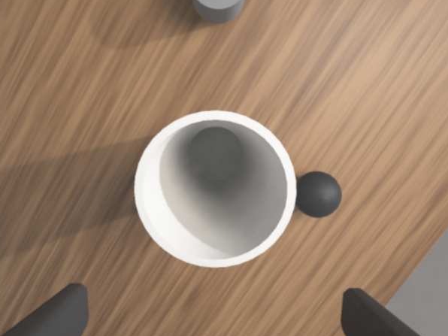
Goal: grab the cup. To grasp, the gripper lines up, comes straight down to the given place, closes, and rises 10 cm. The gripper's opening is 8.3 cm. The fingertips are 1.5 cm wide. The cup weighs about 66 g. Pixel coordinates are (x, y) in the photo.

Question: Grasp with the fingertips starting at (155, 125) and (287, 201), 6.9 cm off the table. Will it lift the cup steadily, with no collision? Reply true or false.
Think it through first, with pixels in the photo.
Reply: Way in: clear.
The fingers overlap it by 4.2 cm from their tips.
Width at the pads: 6.6 cm
Once gripped, the pads press on it head-on.
Weight: about 66 g
Center of mass: (215, 166), 0.6 cm horizontally from the middle of where it's gripped
The pads can hold that.
Answer: true
